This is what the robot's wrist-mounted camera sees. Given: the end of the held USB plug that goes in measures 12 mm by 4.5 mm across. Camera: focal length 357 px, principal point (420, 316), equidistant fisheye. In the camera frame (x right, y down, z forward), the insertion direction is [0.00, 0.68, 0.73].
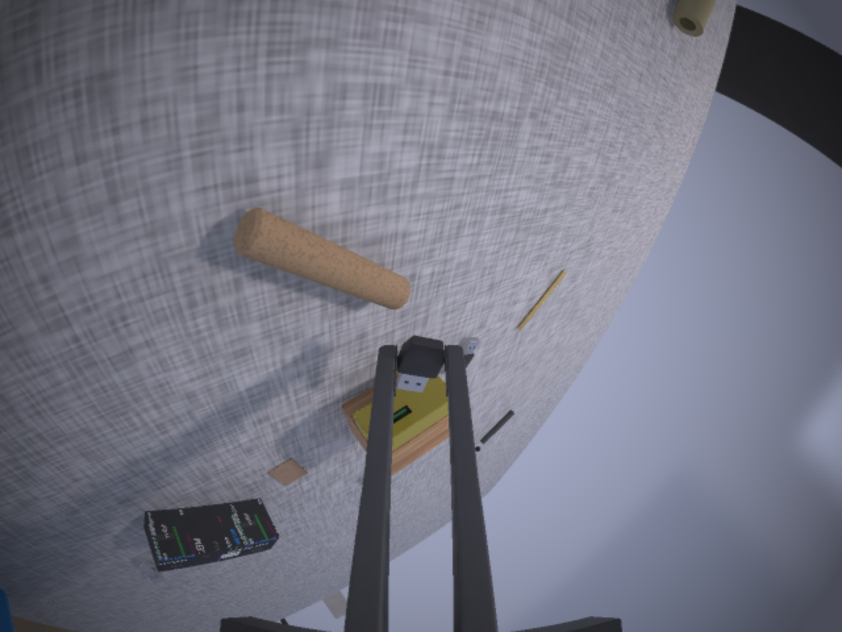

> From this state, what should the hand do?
Swing the held USB plug's back end 16 deg to the left and 5 deg toward the viewer, pivoting on its tip. Twist it 36 deg anticlockwise, as seen from its back end. Shift the held USB plug 5.8 mm to the left and 0.8 mm toward the viewer. Then push it straight in.
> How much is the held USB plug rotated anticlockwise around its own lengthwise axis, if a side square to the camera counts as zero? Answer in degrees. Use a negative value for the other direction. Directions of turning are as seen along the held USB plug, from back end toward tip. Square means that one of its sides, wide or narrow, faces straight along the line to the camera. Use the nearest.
17
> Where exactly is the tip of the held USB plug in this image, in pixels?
(409, 386)
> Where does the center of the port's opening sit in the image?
(399, 414)
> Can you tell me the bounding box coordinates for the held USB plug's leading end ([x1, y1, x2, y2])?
[396, 380, 422, 392]
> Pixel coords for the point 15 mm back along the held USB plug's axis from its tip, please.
(418, 365)
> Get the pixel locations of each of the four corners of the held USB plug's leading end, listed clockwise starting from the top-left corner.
(396, 380), (422, 385), (422, 392), (396, 388)
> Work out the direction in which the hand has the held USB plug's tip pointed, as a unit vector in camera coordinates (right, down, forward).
[-0.27, 0.73, 0.62]
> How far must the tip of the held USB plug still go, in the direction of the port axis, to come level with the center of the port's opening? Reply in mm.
25.0 mm
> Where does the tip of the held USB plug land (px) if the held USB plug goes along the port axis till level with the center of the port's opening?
(410, 412)
